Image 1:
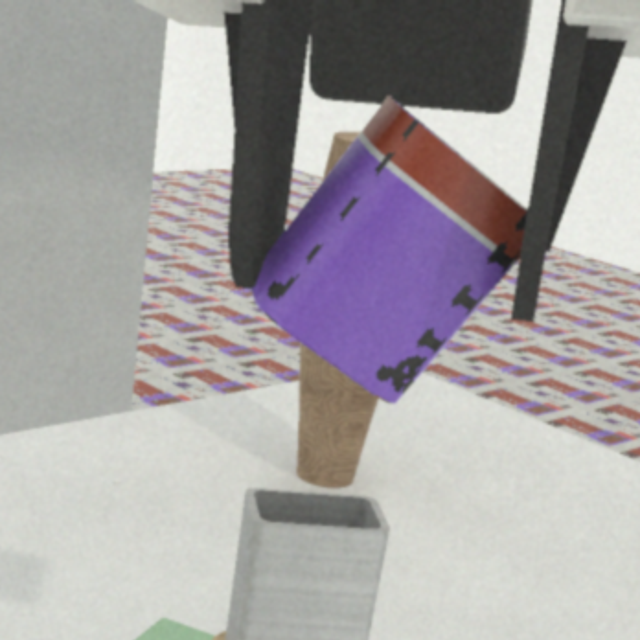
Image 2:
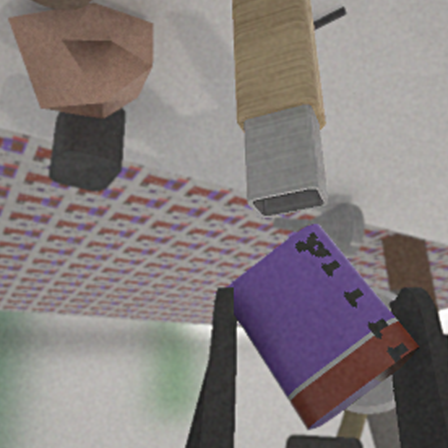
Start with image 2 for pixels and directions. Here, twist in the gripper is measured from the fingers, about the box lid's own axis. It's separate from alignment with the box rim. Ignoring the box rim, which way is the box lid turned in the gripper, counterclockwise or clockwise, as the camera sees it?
It's turned counterclockwise in the gripper.

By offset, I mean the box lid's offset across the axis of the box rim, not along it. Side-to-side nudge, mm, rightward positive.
3.3 mm

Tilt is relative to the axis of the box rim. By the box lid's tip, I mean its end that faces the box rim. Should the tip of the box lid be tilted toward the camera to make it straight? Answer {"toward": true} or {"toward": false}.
{"toward": true}

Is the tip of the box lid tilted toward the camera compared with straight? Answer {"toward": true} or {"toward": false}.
{"toward": false}

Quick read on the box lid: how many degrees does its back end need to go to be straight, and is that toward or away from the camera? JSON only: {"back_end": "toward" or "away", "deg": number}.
{"back_end": "away", "deg": 6.6}

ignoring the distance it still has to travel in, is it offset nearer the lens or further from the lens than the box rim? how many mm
nearer the lens, 9.8 mm

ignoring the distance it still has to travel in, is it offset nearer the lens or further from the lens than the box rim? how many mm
nearer the lens, 9.8 mm

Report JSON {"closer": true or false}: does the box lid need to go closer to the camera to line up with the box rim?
{"closer": false}

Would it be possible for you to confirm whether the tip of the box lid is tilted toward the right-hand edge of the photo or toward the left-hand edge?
It is tilted toward the left-hand edge.
